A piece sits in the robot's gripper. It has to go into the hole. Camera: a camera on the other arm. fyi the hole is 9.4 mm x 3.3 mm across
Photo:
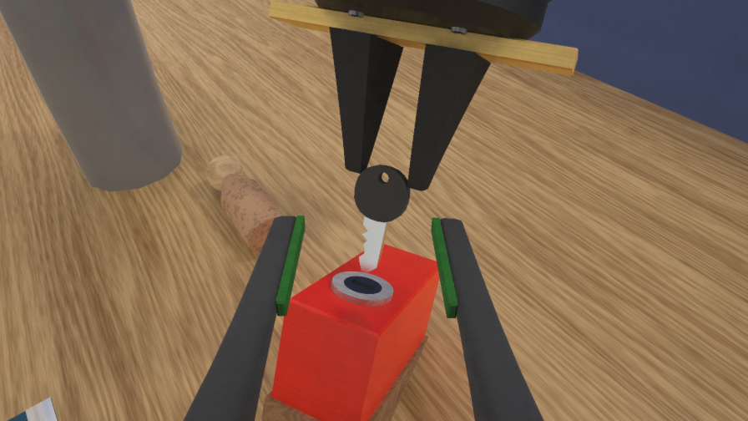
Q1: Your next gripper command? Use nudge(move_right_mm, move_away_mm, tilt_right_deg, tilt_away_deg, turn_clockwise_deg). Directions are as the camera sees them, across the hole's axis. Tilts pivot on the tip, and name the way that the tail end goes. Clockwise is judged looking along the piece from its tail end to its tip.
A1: nudge(0.0, 0.0, 0, 0, 0)
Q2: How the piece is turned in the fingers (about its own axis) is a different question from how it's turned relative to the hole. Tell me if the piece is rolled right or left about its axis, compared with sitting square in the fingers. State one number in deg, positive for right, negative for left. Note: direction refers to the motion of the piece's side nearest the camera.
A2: 0
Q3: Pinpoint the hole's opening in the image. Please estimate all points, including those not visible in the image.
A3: (362, 284)
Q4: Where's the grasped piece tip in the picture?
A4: (365, 270)
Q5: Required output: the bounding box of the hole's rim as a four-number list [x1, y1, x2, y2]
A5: [350, 279, 375, 290]
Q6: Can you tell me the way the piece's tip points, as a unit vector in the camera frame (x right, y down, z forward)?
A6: [-0.19, 0.94, 0.28]
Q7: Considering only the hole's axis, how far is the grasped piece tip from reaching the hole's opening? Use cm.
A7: 0.61 cm
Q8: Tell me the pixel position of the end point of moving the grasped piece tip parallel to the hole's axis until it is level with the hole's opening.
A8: (362, 284)
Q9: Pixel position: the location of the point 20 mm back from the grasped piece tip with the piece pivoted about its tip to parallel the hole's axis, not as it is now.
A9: (376, 220)
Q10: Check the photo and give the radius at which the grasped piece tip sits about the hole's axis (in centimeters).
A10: 0.00 cm
